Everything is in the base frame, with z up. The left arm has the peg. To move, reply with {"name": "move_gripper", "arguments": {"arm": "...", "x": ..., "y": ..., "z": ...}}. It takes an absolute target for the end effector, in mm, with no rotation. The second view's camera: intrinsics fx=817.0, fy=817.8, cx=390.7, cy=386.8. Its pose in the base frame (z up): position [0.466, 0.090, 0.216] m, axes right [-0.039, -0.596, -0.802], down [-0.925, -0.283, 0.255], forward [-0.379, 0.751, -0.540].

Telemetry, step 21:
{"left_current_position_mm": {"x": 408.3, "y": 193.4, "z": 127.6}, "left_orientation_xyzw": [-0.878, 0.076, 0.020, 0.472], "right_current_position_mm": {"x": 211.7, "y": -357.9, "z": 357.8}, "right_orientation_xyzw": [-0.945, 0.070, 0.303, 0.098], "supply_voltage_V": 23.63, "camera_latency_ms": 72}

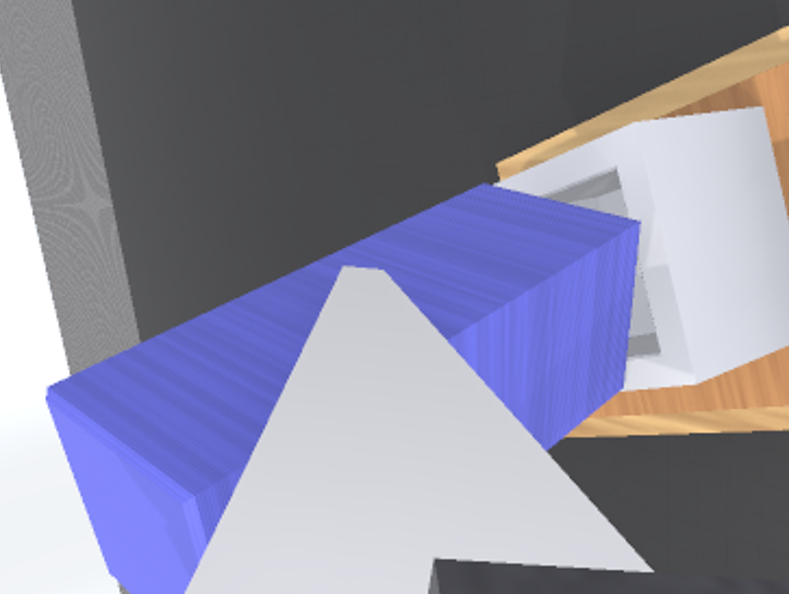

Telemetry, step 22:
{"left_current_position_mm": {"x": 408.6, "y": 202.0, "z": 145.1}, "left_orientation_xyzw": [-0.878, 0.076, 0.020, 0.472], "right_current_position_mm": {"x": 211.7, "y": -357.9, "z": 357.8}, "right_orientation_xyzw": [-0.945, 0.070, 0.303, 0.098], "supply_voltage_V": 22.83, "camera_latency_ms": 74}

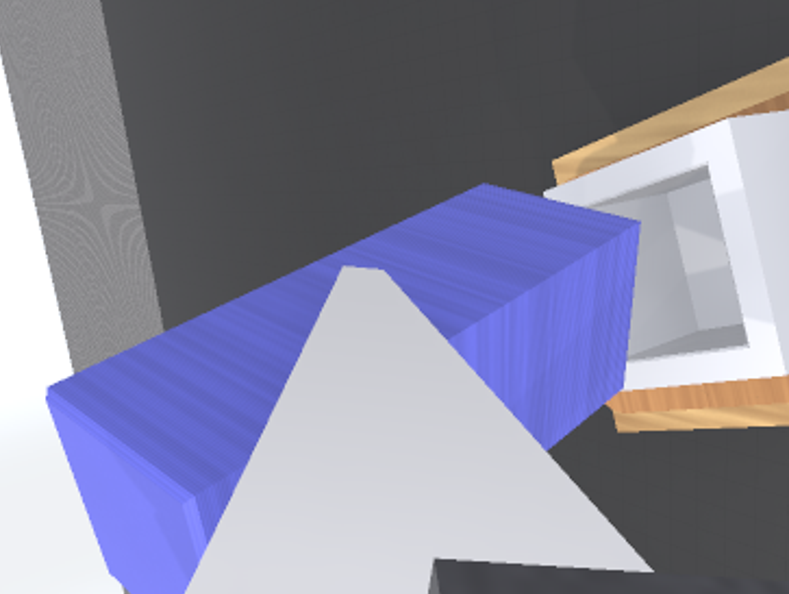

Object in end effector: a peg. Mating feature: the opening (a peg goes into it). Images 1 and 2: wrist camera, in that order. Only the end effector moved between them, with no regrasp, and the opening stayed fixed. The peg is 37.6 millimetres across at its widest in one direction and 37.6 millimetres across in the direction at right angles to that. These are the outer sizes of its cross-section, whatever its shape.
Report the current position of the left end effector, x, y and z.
{"x": 408.6, "y": 202.0, "z": 145.1}

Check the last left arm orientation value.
[-0.878, 0.076, 0.020, 0.472]

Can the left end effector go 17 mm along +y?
{"name": "move_gripper", "arguments": {"arm": "left", "x": 408.6, "y": 219.0, "z": 145.1}}
